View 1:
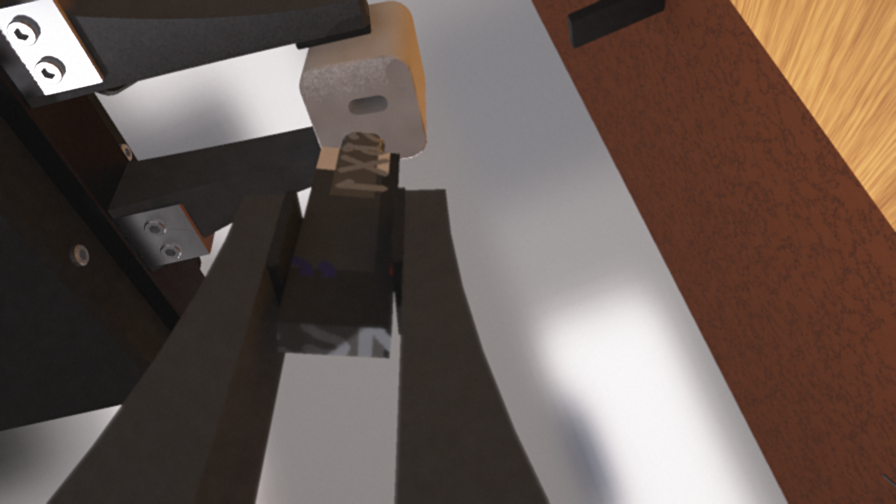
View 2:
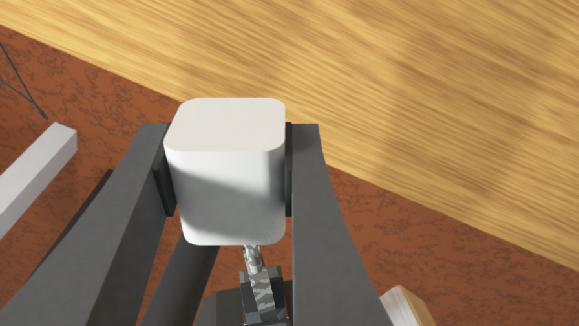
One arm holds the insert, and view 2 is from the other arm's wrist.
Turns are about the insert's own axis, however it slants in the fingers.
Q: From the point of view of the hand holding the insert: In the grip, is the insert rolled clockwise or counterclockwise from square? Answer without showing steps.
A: clockwise

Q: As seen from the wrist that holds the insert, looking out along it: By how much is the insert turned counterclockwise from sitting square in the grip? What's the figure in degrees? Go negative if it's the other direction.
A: -8
